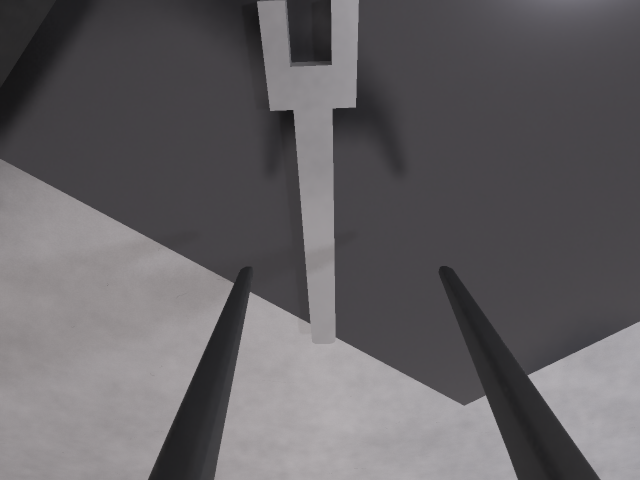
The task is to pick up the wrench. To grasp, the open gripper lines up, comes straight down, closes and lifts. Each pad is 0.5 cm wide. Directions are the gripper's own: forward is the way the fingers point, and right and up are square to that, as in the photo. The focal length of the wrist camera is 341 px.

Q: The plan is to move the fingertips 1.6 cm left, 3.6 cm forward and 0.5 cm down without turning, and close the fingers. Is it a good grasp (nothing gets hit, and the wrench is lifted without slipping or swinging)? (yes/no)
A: yes

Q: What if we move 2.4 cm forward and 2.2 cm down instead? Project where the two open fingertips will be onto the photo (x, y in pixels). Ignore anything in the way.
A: (266, 271) and (413, 271)

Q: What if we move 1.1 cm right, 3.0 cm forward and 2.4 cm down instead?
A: (290, 265) and (433, 265)

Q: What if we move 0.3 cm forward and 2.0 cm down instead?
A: (259, 301) and (426, 300)

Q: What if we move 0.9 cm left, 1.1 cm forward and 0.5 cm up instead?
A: (233, 241) and (411, 241)
